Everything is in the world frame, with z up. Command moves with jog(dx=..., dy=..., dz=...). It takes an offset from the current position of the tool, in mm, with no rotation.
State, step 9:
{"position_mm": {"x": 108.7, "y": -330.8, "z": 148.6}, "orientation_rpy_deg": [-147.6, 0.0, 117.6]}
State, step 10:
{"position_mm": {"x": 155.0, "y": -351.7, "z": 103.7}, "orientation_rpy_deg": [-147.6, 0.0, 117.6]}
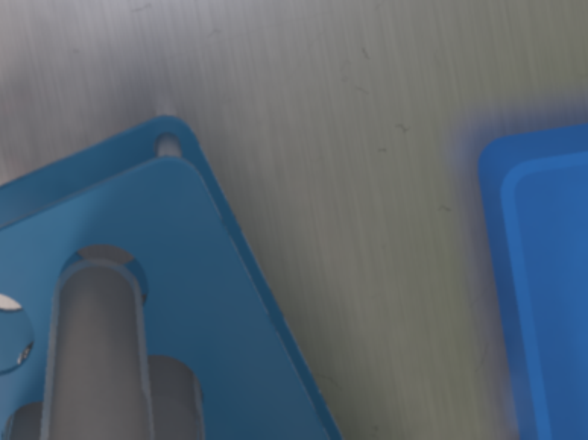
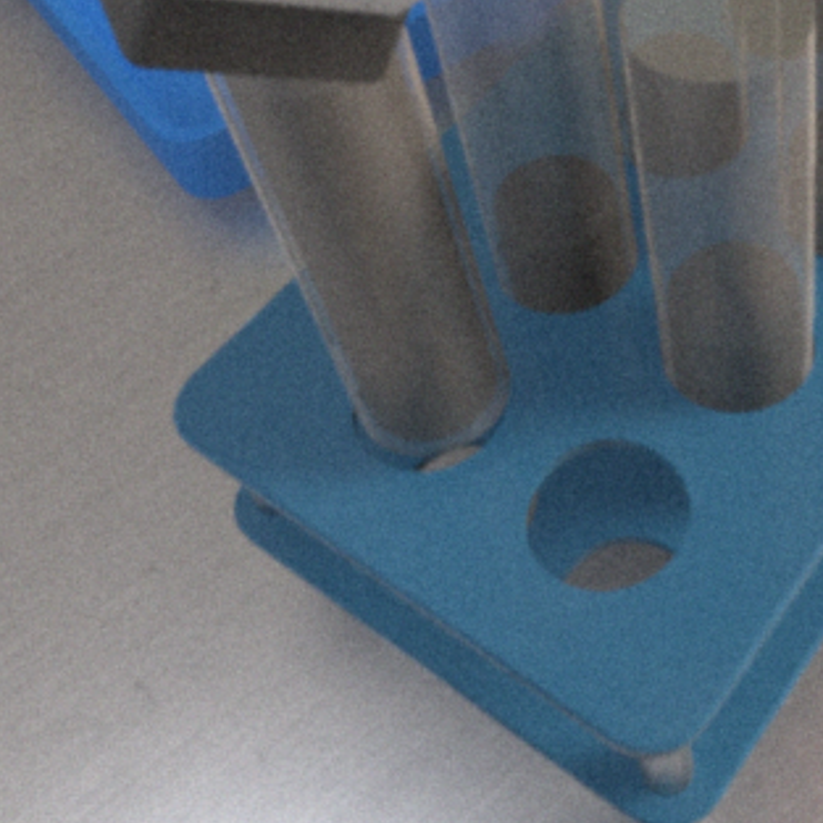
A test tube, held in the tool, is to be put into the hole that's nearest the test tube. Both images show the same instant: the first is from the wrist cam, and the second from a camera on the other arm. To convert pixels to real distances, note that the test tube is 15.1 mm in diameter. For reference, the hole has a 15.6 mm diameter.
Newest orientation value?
[-147.6, 0.0, 117.6]
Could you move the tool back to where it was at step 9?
jog(dx=-46.3, dy=20.9, dz=44.9)
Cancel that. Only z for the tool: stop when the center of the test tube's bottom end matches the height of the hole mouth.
jog(dx=0.0, dy=0.0, dz=-1.9)
